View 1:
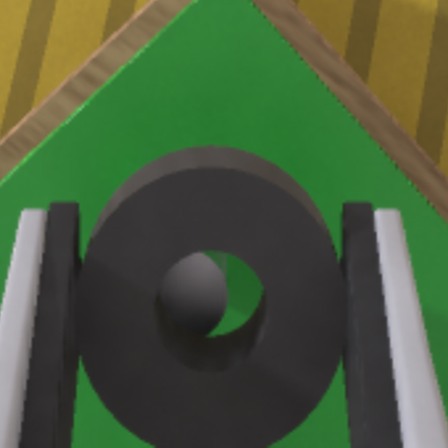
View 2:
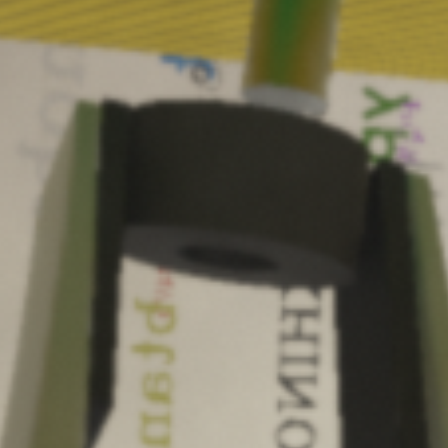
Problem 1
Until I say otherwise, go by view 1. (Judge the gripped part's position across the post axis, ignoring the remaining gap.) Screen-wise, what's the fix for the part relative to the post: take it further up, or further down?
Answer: Take it further down on the screen.
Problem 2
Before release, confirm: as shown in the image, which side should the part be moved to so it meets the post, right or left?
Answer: Left
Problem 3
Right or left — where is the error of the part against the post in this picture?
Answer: Right
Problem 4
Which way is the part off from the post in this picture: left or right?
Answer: right
